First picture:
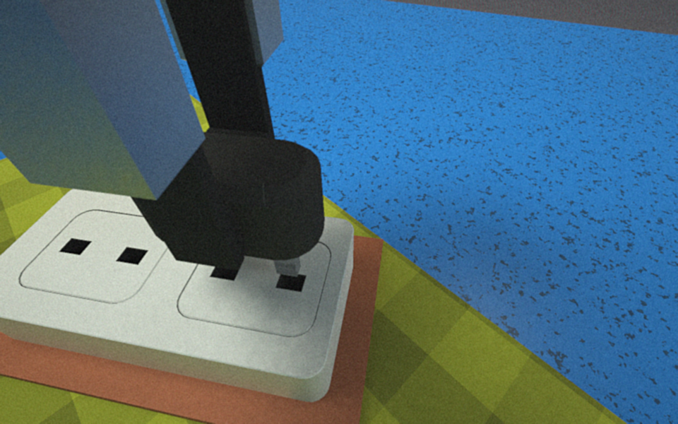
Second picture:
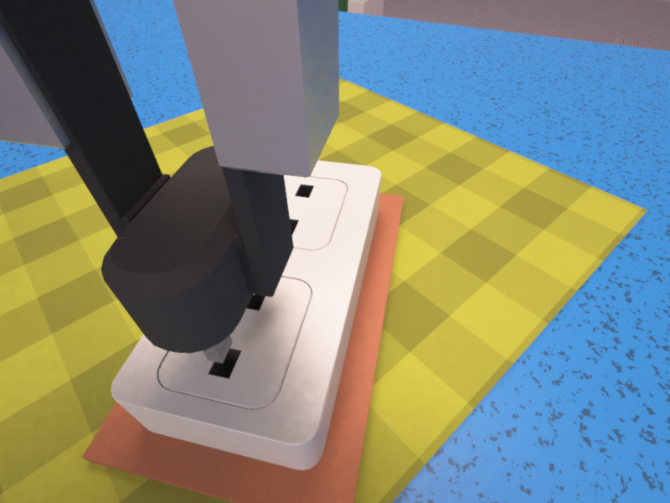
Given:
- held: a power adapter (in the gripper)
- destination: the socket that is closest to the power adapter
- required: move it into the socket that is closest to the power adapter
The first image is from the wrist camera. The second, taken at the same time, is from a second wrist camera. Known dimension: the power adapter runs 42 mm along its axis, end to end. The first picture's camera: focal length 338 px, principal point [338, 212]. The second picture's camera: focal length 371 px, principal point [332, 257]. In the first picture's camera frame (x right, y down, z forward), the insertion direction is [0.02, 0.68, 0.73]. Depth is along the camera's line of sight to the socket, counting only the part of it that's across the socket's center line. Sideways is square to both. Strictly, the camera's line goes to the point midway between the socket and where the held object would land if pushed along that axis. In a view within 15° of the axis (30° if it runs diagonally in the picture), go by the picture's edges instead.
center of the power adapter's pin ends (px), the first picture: [254, 265]
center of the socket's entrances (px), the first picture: [258, 276]
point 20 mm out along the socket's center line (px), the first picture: [243, 236]
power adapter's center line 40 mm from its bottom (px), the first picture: [218, 161]
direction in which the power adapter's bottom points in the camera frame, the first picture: [0.02, 0.68, 0.73]
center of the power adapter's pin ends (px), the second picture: [237, 317]
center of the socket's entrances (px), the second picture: [240, 328]
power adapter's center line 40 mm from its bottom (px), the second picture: [196, 204]
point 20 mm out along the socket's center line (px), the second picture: [224, 284]
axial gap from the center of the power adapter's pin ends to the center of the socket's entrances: 6 mm
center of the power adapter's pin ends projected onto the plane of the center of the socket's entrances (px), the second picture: [242, 328]
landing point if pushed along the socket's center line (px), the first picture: [258, 275]

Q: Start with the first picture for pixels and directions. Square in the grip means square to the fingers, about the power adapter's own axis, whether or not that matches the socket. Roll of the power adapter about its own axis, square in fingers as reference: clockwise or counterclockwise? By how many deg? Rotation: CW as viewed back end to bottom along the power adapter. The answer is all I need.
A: 0.0°

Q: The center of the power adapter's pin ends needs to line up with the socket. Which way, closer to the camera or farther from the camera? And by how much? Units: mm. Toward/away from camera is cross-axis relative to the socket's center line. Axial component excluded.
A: 0 mm

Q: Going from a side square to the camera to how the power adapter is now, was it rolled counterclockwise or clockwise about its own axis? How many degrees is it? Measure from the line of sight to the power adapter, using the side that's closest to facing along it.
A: clockwise, 35.8°
